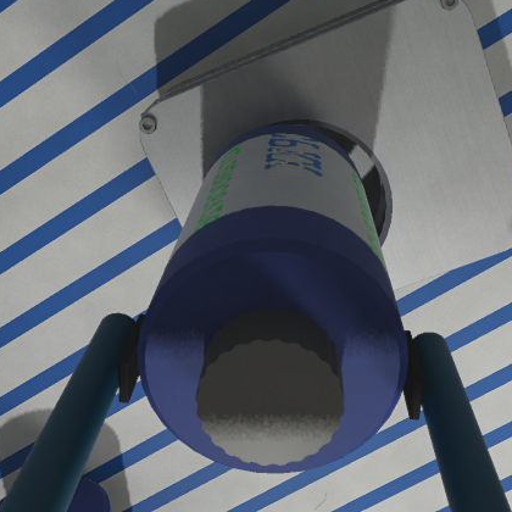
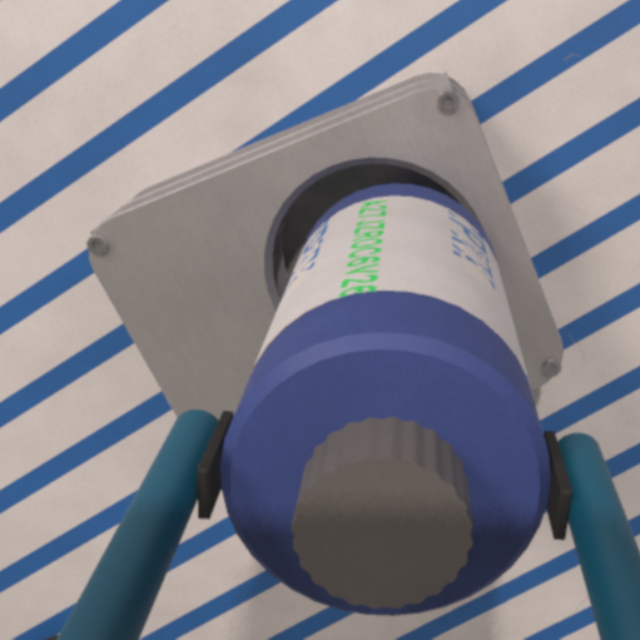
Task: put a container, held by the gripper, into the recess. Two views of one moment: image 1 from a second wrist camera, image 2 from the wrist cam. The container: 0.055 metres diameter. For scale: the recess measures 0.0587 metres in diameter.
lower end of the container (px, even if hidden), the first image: [283, 202]
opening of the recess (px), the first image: [300, 209]
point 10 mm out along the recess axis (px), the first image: [300, 220]
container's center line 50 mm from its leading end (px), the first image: [279, 262]
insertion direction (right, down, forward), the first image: [0.00, -0.34, 0.94]
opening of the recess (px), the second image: [377, 269]
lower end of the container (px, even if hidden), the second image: [398, 278]
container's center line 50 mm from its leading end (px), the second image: [393, 355]
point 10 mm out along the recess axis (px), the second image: [375, 281]
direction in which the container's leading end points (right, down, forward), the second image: [0.00, -0.35, 0.94]
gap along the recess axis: 0.2 mm
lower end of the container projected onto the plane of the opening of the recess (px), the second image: [398, 278]
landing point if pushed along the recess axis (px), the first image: [283, 202]

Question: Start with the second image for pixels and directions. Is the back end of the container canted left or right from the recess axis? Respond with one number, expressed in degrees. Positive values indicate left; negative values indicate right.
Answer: 0

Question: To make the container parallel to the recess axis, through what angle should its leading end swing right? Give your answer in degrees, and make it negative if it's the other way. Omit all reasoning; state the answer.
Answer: 0

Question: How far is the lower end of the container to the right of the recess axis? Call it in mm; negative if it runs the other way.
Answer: 6.1

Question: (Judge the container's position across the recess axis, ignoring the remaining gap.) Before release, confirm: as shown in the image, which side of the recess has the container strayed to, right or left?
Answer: Right

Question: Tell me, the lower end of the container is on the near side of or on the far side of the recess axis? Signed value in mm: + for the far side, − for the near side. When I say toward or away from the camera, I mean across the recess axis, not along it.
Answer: 2.1

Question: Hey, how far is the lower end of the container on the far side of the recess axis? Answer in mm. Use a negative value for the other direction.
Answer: 2.1
